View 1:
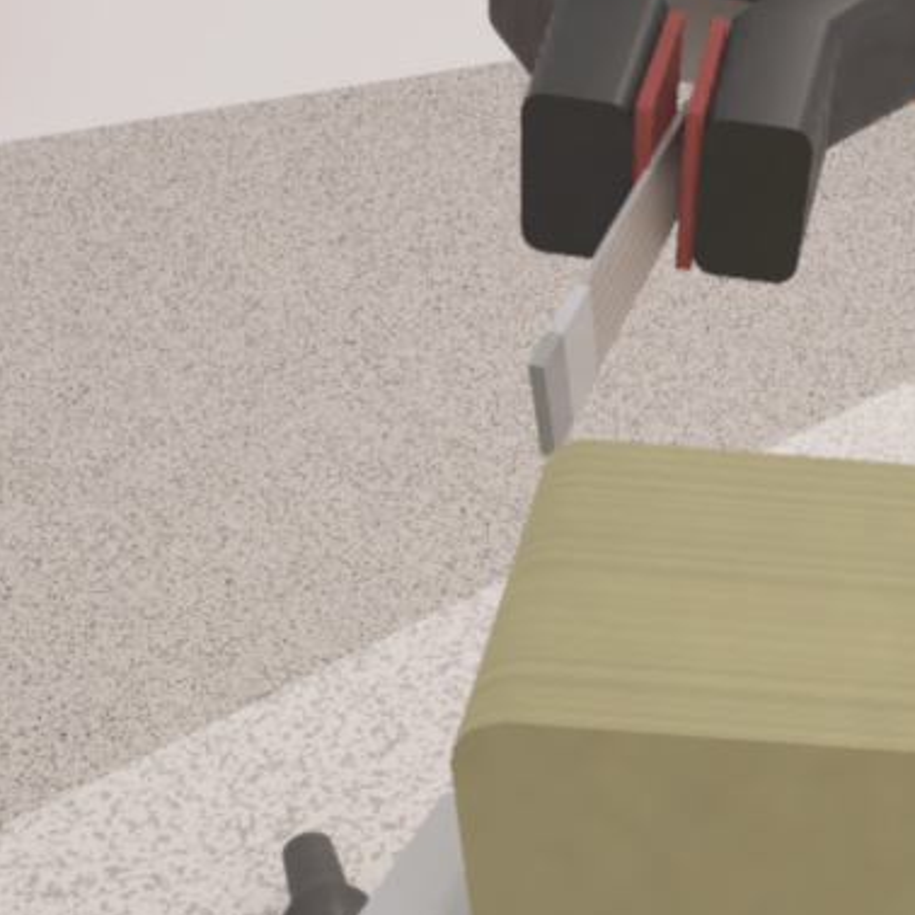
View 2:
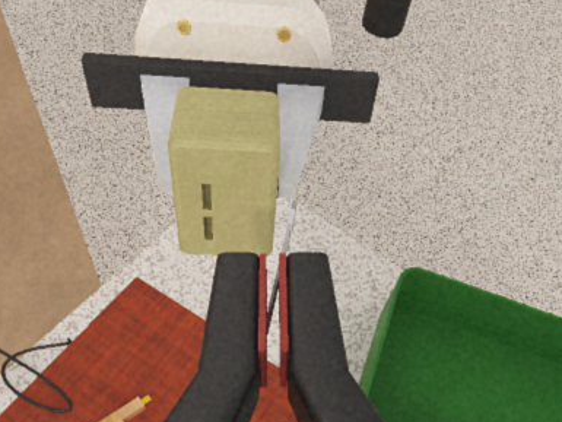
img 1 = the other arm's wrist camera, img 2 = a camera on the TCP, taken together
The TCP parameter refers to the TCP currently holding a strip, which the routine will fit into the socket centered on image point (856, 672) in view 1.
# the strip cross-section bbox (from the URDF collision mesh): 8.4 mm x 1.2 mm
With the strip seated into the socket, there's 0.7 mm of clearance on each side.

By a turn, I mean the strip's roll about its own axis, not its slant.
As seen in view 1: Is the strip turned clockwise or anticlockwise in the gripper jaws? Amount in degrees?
Anticlockwise, 5.4°
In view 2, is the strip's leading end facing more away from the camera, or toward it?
Away
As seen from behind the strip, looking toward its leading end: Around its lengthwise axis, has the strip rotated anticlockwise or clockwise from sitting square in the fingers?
Clockwise
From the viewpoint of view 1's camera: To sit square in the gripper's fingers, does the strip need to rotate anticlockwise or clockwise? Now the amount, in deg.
Clockwise, 5.4°
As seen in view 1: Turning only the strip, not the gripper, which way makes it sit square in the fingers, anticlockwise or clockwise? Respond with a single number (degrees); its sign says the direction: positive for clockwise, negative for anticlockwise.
5.4
